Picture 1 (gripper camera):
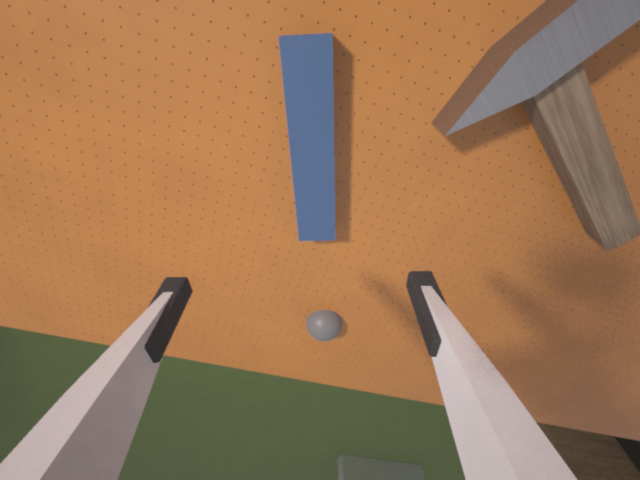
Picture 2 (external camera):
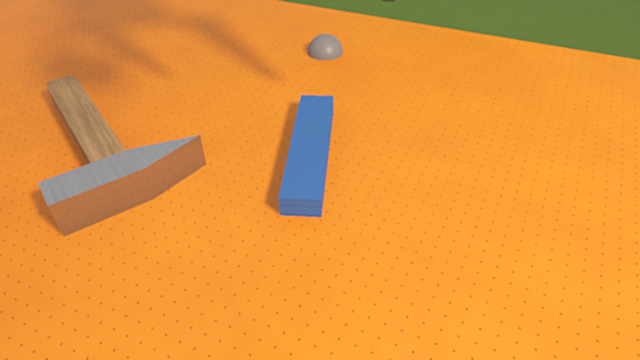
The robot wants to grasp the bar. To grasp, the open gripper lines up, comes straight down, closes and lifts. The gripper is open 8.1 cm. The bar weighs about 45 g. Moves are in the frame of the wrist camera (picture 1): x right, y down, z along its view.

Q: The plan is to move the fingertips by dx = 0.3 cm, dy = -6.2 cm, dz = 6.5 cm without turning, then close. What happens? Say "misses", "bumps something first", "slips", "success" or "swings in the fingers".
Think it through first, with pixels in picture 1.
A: Open fingertips: (242, 163) and (380, 159)
Their height above the table: 2.4 cm
Way in: clear.
Between the pads: nothing. They close 0.8 cm short of it.
Answer: misses
